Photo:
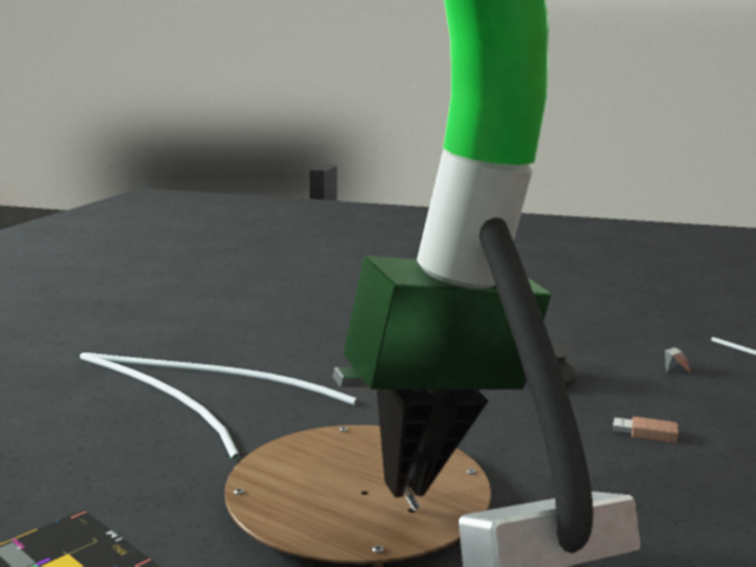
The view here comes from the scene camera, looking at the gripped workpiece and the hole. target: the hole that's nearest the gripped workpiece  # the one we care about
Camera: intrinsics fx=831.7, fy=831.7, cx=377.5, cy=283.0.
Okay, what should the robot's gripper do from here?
Swing the gripped workpiece's top 30.3° to the right and 6.1° toward the viewer, pivoting on its bottom. Move the gripped workpiece 2.4 mm to the left. Then slide it straight in.
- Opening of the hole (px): (412, 510)
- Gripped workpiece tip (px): (416, 508)
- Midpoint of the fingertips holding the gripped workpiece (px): (404, 489)
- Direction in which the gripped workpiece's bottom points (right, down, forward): [0.48, 0.87, 0.12]
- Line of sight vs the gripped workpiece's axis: 68.6°
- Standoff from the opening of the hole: 1.5 mm
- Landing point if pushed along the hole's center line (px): (416, 510)
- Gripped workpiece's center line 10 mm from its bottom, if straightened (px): (417, 491)
